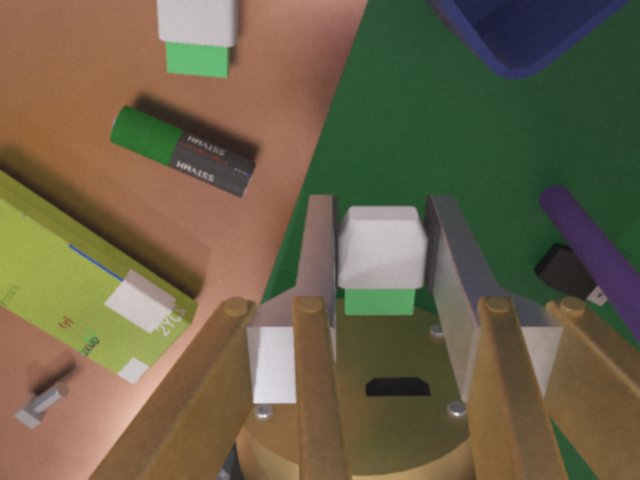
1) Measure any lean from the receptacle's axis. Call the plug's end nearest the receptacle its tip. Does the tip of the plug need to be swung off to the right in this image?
Yes.
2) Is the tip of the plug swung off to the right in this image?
No.
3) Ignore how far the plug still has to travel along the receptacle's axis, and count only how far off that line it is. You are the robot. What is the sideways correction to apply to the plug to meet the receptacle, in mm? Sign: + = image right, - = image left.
+7 mm
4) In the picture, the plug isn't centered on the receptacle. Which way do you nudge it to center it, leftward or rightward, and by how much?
Rightward, 7 mm
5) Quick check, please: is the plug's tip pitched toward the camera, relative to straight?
No
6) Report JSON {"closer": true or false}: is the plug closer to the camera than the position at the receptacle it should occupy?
{"closer": false}
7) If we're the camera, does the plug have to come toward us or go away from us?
toward us
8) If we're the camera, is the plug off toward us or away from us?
away from us
